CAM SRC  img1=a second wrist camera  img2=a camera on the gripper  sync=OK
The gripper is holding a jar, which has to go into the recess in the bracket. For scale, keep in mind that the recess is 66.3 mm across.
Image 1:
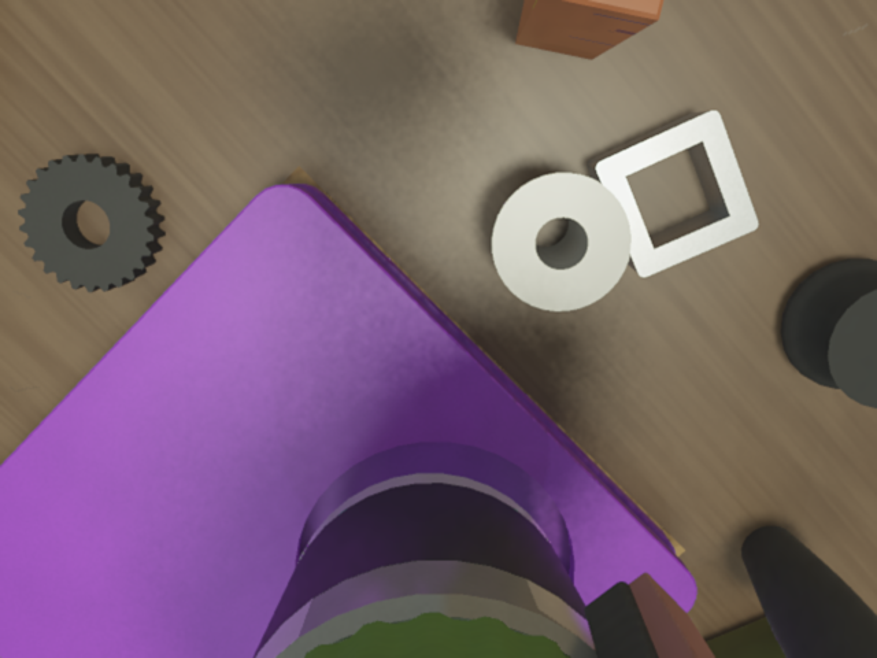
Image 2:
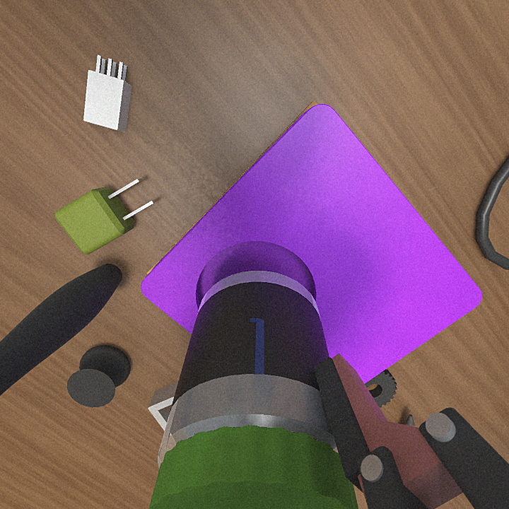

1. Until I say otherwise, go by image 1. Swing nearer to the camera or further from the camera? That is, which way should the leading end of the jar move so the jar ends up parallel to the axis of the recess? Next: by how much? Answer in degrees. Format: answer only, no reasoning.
nearer, 10.7 deg

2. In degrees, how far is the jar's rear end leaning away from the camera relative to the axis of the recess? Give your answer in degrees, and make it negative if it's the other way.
-10.7

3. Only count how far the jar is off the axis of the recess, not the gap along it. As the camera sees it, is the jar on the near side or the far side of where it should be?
the near side

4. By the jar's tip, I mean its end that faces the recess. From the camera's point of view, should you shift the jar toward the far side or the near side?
The far side

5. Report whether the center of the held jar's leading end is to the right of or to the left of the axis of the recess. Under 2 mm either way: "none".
none

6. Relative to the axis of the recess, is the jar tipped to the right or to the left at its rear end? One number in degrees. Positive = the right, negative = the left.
1.2

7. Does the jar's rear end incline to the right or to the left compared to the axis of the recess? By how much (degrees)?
right, 1.2 deg
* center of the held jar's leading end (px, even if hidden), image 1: [429, 608]
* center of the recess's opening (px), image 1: [435, 573]
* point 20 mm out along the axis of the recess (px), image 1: [435, 624]
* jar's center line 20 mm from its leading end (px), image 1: [430, 651]
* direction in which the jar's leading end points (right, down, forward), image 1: [-0.03, -0.03, 1.00]
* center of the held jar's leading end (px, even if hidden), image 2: [258, 317]
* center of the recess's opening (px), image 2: [255, 298]
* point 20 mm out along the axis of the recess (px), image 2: [255, 318]
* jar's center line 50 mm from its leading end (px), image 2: [256, 415]
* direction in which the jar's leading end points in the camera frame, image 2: [0.03, -0.51, 0.86]
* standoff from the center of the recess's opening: 16.7 mm
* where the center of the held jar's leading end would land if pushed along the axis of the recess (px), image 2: [258, 301]
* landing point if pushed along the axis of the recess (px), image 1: [429, 567]
